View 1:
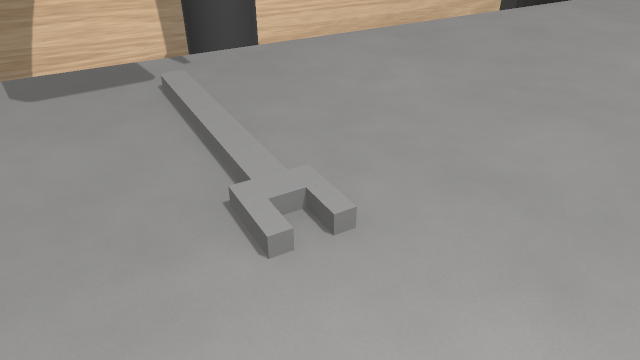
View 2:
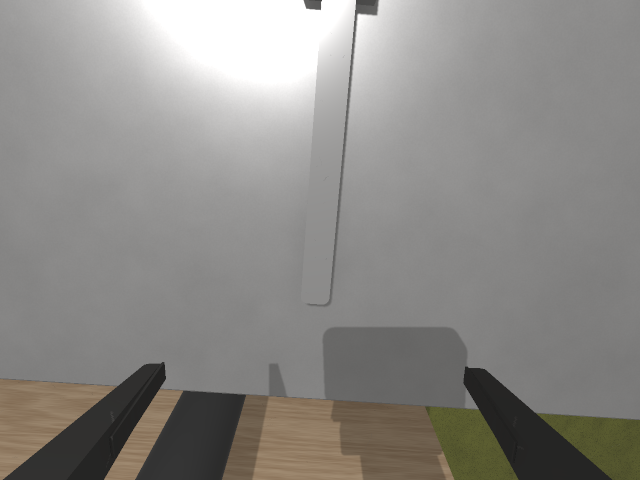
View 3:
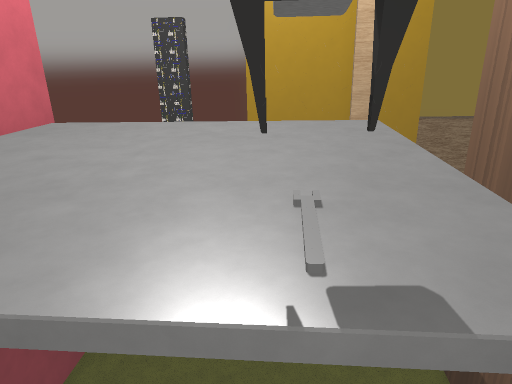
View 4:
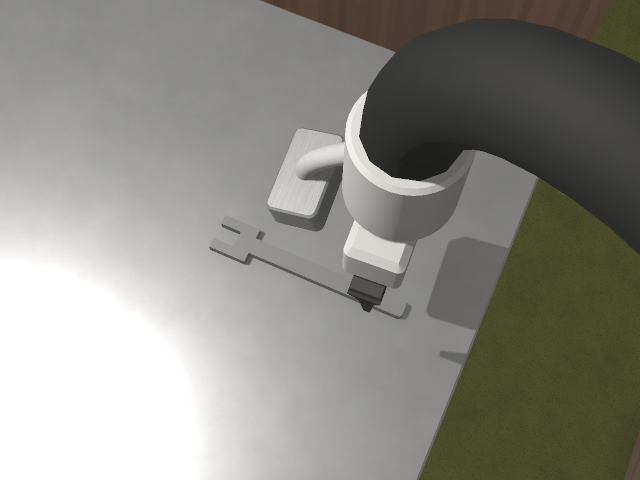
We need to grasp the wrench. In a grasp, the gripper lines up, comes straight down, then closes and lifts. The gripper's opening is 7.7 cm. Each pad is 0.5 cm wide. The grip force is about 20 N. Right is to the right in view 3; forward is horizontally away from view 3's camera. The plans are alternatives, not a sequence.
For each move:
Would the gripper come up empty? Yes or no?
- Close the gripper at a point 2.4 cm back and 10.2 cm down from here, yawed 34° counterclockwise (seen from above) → Yes
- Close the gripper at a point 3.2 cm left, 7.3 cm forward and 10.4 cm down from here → Yes
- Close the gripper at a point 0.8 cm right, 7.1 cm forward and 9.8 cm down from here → Yes
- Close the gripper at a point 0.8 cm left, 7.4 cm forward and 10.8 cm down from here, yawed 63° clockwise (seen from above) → Yes
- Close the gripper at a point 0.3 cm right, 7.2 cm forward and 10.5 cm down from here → No
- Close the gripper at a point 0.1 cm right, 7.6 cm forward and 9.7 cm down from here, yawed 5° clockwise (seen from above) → Yes
